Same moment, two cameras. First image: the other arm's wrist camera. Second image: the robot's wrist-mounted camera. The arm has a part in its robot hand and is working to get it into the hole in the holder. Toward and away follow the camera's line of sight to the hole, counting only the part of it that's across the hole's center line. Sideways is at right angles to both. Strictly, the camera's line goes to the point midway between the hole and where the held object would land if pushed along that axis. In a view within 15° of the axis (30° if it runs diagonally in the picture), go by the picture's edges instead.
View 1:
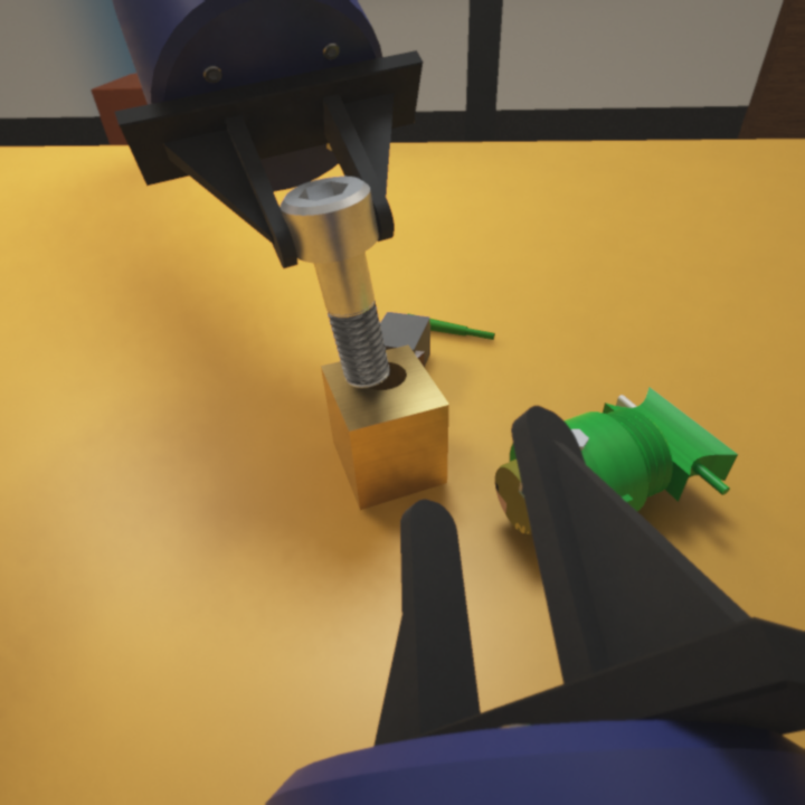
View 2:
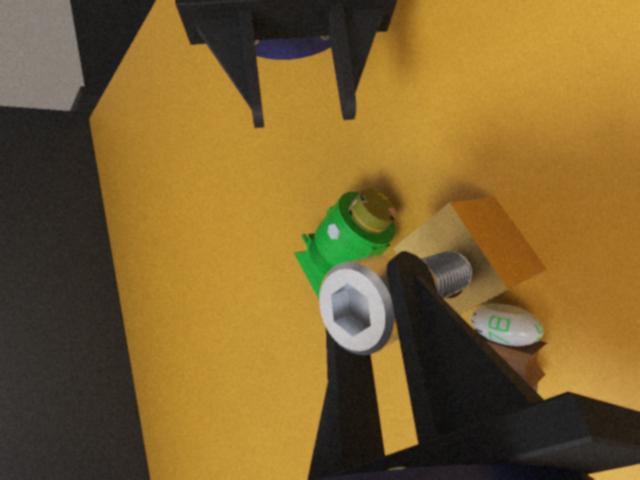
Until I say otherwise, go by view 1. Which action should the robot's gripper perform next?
Swing the part's rear end 6 degrees right, pivoting on its tip. Shift the part 0.0054 m right and 0.0021 m away from the camera. Then guide it straight in.
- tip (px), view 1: (367, 374)
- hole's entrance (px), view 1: (383, 375)
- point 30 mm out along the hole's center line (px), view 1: (377, 299)
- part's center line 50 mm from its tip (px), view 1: (334, 234)
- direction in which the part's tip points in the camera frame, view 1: [0.15, 0.76, 0.64]
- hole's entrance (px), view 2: (445, 278)
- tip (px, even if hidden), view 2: (452, 271)
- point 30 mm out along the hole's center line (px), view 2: (398, 295)
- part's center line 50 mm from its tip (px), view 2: (377, 299)
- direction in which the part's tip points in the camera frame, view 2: [0.68, -0.10, 0.73]
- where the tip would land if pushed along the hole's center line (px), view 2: (455, 269)
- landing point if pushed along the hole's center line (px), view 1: (368, 380)
